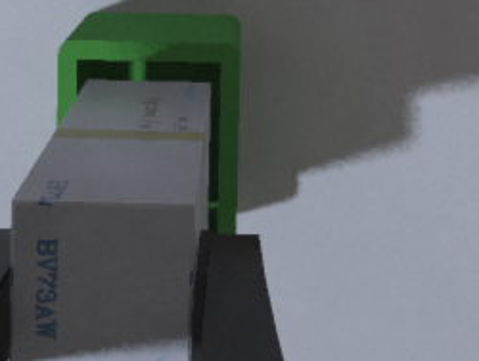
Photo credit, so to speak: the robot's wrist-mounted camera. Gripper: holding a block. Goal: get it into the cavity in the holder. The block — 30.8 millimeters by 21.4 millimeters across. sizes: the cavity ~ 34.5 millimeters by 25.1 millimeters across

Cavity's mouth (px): [147, 159]
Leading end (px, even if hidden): [147, 168]
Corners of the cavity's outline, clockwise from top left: [77, 59], [221, 62], [216, 258], [73, 255]
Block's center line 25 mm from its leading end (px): [134, 215]
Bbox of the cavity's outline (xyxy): [73, 59, 221, 258]
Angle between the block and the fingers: 0°
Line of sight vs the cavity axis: 17°
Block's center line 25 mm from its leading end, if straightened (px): [134, 215]
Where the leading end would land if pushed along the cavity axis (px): [147, 168]

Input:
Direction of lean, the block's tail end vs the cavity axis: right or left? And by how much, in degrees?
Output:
0°

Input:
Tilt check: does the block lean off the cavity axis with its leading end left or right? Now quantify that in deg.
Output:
0°

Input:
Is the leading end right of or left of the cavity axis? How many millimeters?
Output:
1 mm right

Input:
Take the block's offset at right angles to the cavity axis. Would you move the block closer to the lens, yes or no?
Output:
Yes

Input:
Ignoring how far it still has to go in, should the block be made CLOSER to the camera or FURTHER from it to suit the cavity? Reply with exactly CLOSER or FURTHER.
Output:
CLOSER
